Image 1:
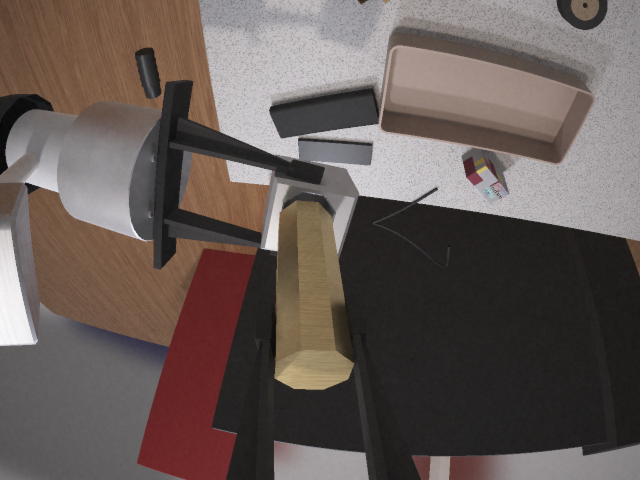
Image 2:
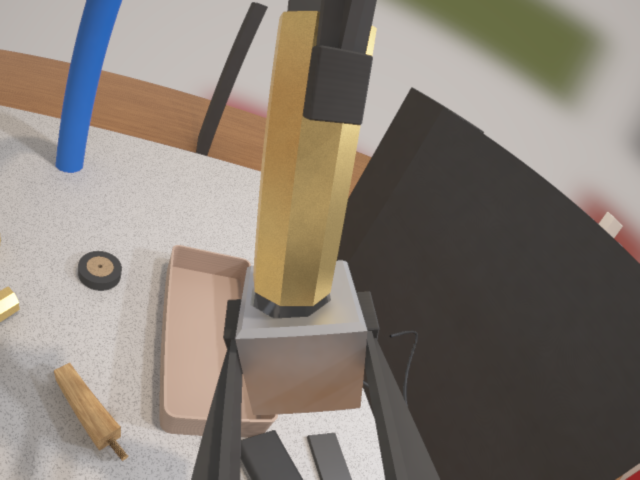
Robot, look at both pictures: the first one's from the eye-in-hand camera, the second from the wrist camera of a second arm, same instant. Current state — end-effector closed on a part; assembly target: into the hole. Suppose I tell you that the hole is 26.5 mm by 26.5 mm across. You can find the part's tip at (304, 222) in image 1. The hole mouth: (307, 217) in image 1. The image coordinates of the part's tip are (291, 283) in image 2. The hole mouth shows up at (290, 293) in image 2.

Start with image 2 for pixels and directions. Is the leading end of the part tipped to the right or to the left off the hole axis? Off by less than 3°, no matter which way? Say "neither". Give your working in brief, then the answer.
Leading end at (291, 283)
50 mm back along its center line: (309, 140)
If it were straight, that would be at (282, 140)
The difference has a component of 27.1 px to the right
At about 3.37 px/mm, that's 27.1 / 3.37 = 8.0 mm
Its tail end leans asin(8.0 / 50) = 9° that way, so its leading end points to the left
Answer: left
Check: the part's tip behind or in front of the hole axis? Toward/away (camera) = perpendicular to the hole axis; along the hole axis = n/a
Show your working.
Image 2: leading end at (291, 283), hole at (290, 293)
Image 1: leading end at (304, 222), hole at (307, 217)
Let g be the gap along the axis, d the offset away from image 2's camera, and s the offset to the right in image 2
s ≈ 0.5 mm
In image 2 it looks 3.4 mm out along the axis: 0.82 g + 0.57 d = 3.4
In image 1 it looks -1.9 mm across the axis (right is positive): 0.94 d - 0.34 s = -1.9
Solving: g = 5.4 mm, d = -1.8 mm
Answer: in front
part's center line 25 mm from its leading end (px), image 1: (306, 254)
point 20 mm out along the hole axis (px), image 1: (310, 236)
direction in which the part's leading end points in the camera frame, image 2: [-0.14, 0.89, 0.42]
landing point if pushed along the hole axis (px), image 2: (292, 296)
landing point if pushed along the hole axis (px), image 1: (303, 218)
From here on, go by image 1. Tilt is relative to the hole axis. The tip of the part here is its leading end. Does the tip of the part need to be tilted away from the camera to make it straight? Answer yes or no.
yes
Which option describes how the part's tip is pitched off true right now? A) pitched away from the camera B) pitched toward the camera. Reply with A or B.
B
